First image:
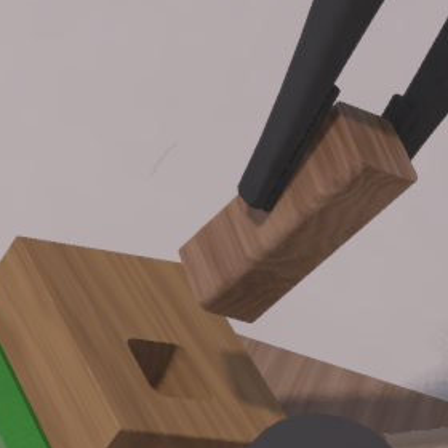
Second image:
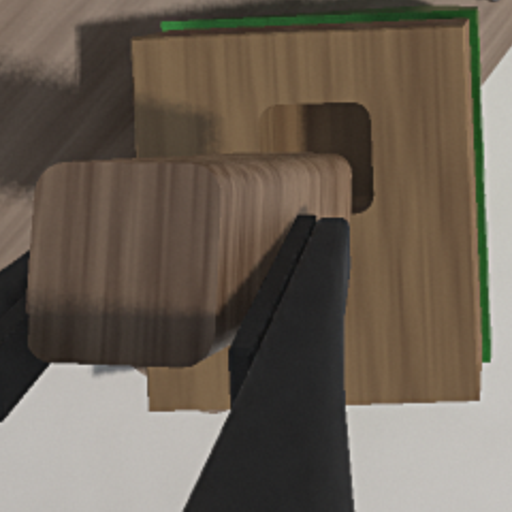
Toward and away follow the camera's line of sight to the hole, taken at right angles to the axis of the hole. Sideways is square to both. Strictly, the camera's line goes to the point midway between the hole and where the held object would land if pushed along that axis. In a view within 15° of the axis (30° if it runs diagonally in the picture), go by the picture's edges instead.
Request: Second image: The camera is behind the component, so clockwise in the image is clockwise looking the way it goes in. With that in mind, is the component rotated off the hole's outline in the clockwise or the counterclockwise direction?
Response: It's rotated off in the clockwise direction.

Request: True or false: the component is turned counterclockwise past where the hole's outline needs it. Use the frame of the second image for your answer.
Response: False

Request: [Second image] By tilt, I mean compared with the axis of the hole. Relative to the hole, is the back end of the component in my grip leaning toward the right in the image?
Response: No

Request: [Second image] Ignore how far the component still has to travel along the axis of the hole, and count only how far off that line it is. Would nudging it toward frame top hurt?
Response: No

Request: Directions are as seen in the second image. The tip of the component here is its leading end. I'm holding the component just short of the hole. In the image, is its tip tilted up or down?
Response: Down
